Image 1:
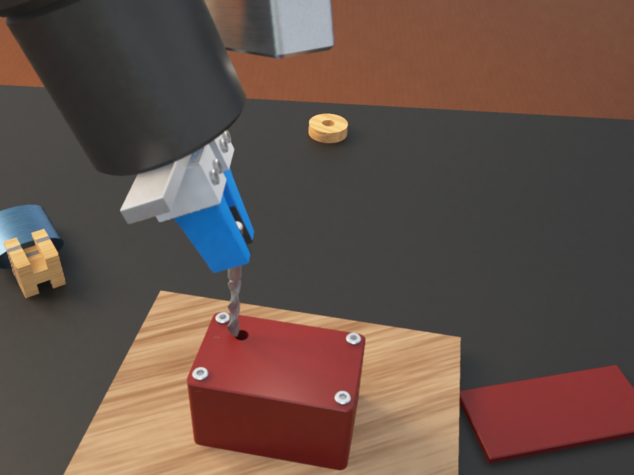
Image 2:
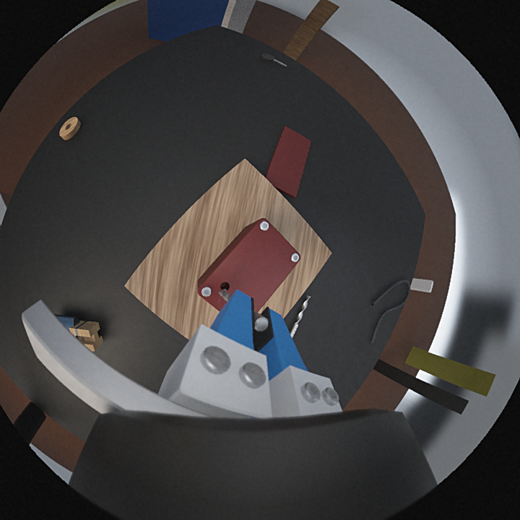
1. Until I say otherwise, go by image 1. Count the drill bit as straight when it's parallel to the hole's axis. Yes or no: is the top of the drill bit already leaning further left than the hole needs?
no

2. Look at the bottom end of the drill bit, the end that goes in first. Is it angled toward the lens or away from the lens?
away

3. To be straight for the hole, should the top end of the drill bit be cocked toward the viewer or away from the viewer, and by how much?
Away from the viewer, 4°

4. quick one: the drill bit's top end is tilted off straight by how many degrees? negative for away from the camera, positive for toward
+4°

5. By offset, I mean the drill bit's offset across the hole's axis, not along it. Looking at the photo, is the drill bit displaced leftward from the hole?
Yes

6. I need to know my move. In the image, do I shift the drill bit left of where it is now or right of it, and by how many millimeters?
Right of it, 4 mm
